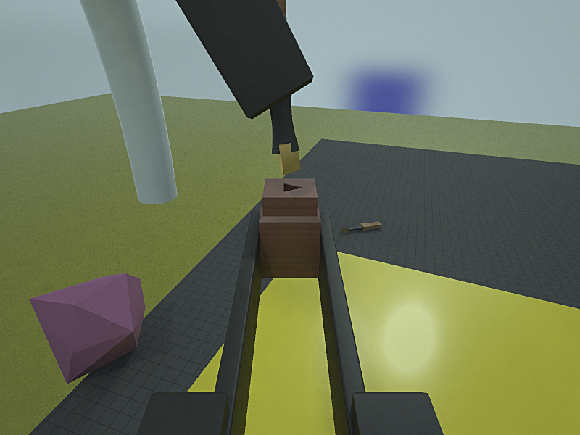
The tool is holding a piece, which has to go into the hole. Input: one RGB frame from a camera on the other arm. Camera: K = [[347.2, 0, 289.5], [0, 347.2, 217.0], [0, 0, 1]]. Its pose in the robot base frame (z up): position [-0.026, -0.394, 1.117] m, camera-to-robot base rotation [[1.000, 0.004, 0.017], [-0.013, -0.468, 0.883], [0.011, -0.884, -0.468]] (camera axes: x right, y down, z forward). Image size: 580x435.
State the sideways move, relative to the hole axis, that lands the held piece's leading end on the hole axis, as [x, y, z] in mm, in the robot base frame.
[0.8, 12.4, 0.0]

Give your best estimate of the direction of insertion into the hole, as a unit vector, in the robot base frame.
[0.01, 0.00, -1.00]

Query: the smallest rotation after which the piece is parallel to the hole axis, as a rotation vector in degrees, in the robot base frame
[3, 6, 0]

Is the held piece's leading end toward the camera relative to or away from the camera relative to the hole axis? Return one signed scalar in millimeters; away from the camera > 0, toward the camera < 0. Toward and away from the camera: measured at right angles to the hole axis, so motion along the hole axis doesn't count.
-12

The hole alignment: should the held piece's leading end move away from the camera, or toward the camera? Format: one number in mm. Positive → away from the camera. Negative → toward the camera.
12

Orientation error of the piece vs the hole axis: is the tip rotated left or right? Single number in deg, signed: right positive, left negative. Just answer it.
6

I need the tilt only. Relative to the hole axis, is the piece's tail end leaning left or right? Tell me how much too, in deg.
Left, 6 degrees

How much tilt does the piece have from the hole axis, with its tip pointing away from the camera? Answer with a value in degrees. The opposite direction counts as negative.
-3

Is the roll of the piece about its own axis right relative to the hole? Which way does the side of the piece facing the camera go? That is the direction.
Yes

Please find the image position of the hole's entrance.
[290, 187]

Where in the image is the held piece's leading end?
[288, 171]

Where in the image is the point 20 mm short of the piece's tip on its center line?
[280, 110]

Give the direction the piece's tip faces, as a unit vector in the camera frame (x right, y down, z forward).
[0.11, 0.90, 0.41]

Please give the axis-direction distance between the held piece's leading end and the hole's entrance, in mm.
11 mm

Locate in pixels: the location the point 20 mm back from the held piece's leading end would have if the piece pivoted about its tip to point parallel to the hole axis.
[287, 110]

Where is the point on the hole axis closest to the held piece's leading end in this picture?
[290, 159]

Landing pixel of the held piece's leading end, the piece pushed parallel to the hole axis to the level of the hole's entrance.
[288, 201]
